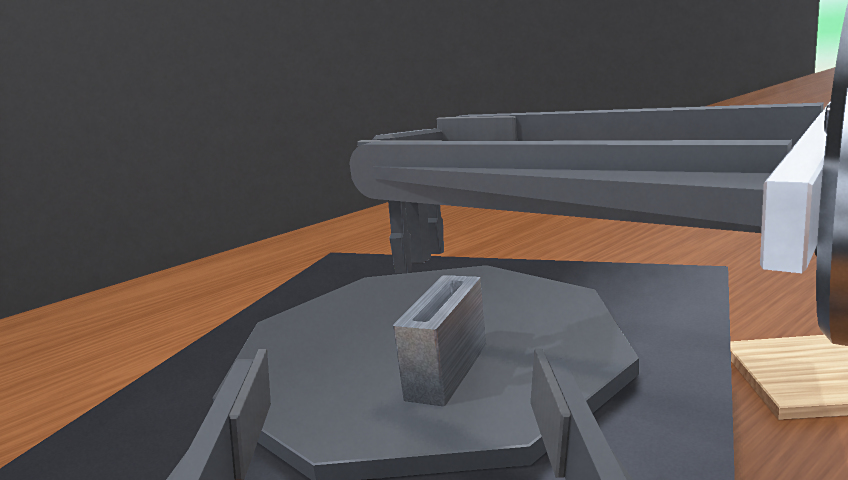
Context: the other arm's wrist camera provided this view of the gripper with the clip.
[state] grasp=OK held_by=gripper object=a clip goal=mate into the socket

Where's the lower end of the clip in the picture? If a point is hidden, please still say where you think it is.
[420, 261]
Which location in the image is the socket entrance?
[439, 299]
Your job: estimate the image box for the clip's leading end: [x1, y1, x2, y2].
[394, 251, 444, 273]
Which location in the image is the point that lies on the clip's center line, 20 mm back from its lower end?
[414, 193]
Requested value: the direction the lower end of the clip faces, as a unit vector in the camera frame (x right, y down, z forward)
[0.09, 0.98, 0.18]
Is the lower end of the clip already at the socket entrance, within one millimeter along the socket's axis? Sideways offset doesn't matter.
No
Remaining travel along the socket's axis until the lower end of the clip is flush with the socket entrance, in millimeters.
14.8 mm
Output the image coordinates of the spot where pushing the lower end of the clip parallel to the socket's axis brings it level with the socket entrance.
[426, 308]
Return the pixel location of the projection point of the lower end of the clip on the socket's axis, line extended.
[434, 254]
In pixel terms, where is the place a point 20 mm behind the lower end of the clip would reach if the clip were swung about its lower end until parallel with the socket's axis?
[413, 195]
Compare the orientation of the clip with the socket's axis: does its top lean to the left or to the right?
Right
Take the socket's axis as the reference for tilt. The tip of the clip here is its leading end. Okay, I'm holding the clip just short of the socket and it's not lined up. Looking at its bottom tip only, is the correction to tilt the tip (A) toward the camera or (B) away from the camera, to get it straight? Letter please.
B
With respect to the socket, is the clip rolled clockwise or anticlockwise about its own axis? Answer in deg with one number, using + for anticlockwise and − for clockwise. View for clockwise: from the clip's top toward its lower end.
0
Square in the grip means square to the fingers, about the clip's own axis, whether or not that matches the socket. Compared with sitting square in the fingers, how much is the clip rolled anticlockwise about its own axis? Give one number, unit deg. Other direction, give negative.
13
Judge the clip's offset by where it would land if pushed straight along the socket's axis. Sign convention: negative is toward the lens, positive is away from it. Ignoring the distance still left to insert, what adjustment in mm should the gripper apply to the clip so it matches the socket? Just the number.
5.3
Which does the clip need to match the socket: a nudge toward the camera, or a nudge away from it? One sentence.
It needs a nudge away from the camera.
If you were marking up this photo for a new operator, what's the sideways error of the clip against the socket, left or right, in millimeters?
Left, 4.3 mm
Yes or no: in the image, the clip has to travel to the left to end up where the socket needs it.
No
